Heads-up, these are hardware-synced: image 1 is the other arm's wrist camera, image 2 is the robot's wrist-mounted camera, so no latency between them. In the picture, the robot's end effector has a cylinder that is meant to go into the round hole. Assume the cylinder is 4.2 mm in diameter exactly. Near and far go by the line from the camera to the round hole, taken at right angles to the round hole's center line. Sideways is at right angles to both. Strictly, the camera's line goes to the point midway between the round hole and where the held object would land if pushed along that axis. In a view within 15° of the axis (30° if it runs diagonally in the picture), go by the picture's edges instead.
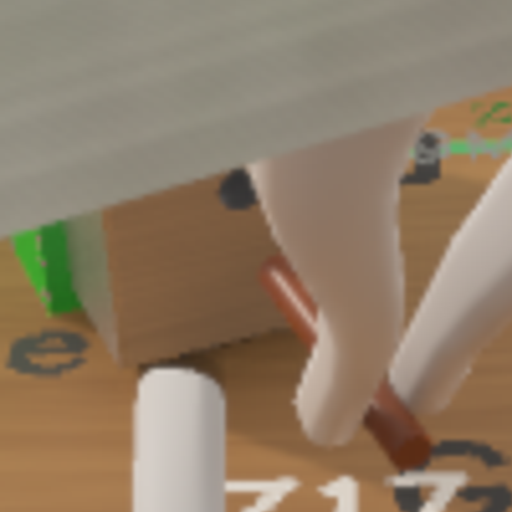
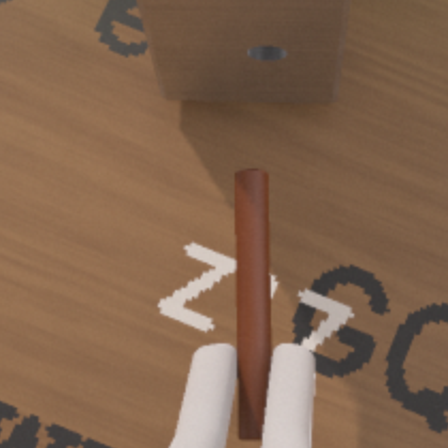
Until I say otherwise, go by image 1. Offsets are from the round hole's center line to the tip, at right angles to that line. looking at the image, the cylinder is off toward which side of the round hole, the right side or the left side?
the left side
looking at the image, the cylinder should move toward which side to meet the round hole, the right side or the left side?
the right side
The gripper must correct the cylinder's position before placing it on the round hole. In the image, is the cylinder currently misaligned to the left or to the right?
To the left
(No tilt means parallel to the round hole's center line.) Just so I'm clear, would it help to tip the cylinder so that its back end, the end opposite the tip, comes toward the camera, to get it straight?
Yes
